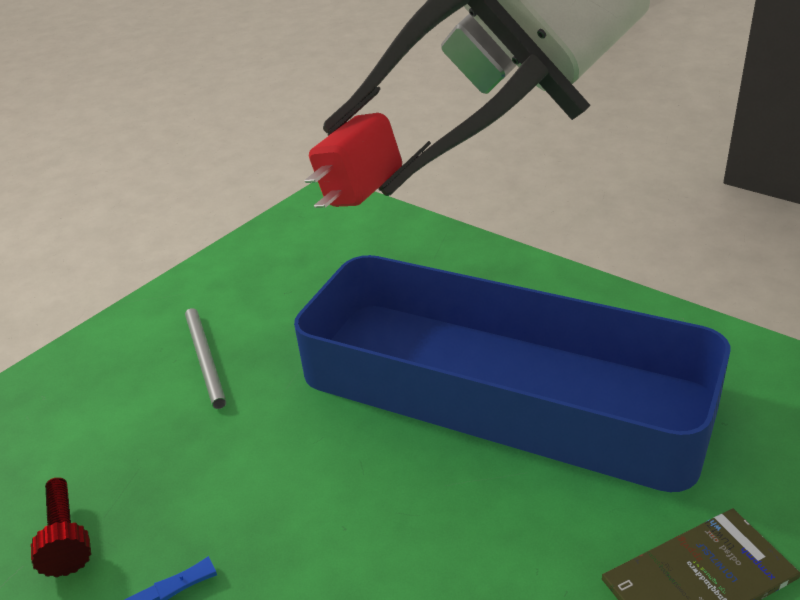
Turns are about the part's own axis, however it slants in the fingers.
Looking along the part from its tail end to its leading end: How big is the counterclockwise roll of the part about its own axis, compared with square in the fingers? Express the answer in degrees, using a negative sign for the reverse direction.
+32
